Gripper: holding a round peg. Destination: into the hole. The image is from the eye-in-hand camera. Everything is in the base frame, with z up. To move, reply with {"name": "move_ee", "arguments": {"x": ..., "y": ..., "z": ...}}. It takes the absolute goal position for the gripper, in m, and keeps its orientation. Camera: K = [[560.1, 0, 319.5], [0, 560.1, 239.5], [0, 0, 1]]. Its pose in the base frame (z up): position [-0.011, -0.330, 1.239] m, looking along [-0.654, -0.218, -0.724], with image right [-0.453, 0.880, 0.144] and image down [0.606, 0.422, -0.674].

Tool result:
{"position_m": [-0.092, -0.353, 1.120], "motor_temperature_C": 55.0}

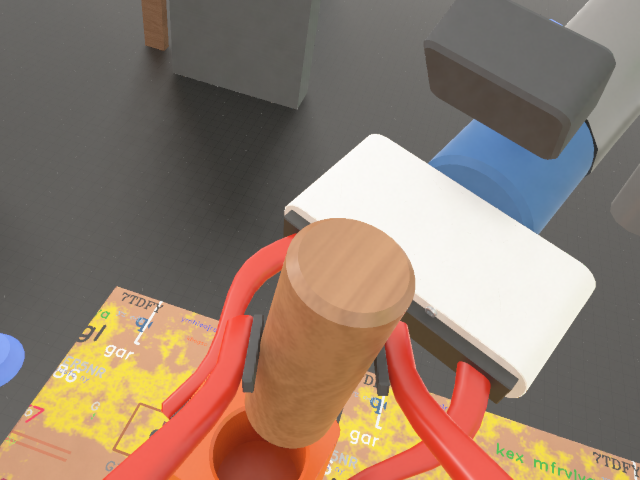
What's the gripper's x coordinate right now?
-0.092
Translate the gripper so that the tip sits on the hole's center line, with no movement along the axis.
{"name": "move_ee", "arguments": {"x": -0.084, "y": -0.357, "z": 1.119}}
